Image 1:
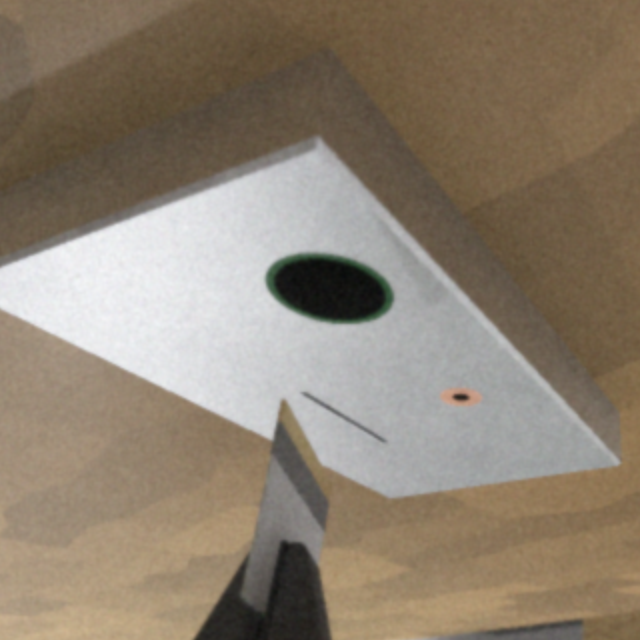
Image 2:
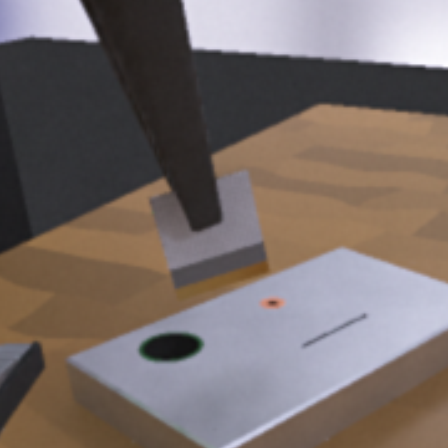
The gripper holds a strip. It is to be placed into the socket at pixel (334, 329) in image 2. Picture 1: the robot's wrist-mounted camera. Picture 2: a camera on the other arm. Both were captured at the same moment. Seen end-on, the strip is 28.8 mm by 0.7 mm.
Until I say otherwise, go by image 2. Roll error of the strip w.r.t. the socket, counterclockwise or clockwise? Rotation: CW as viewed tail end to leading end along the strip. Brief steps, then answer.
Across its leading end, its midline runs from (180, 300) to (268, 272)
Matched to the socket, that would run from (188, 306) to (258, 266)
So it's rolled about 23° clockwise
So: clockwise
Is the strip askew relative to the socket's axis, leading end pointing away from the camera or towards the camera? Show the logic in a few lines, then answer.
If it were straight, the strip would be seen about 66° from end-on
It's seen about 64° from end-on
Its tail end leans 66 - 64 = 2° towards the camera, so its leading end points away from the camera
So: away
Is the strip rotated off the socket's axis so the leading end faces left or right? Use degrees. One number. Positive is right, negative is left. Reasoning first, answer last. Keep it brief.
Leading end at (224, 285)
10 mm back along its center line: (217, 255)
If it were straight, that would be at (221, 254)
The difference has a component of 4.8 px left
At about 3.46 px/mm, that's 4.8 / 3.46 = 1.4 mm
Its tail end leans asin(1.4 / 10) = 8° that way, so its leading end points right
So: 8
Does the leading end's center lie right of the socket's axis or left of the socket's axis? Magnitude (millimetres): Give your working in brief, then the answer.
Leading end at (224, 285), socket at (334, 329)
Gap along the axis ≈ 19.9 mm
Pushed straight in, it lands at (230, 344)
Its miss has a component of 105.2 px left
Scale that way ≈ 3.17 px/mm
Offset = 105.2 / 3.17 = 33.2 mm
So: left, 33.2 mm
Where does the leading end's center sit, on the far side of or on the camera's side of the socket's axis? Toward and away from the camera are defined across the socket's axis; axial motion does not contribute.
camera's side
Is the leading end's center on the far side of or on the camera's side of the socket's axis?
camera's side
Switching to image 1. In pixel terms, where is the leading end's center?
(309, 445)
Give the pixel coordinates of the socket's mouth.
(346, 419)
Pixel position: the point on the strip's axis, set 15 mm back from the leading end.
(295, 525)
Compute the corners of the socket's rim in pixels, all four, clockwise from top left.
(298, 393), (305, 392), (387, 441), (381, 443)
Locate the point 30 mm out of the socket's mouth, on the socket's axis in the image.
(333, 549)
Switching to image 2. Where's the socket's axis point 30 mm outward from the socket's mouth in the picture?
(333, 241)
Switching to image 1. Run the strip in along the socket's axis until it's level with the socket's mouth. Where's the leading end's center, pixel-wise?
(321, 344)
